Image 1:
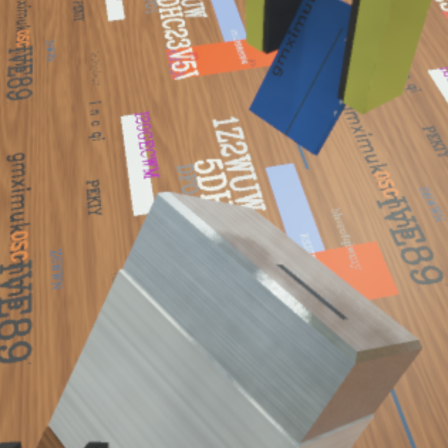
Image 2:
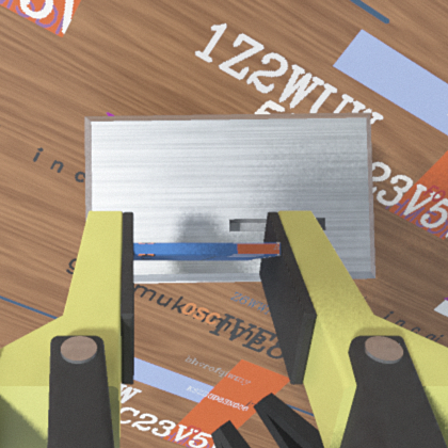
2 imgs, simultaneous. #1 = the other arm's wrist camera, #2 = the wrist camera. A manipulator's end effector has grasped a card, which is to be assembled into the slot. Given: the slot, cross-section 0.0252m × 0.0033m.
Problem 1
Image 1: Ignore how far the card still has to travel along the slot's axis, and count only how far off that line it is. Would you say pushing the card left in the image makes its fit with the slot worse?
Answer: Yes
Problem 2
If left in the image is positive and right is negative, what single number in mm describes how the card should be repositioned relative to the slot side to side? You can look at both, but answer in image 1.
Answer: -27.0 mm
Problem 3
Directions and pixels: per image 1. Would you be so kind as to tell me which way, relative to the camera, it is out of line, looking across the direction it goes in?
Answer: Away from the camera
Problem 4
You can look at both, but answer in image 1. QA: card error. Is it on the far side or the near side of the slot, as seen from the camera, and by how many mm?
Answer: Far side, 5.4 mm
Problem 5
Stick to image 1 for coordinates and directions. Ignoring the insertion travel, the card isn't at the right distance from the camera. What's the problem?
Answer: It's too far from the camera.
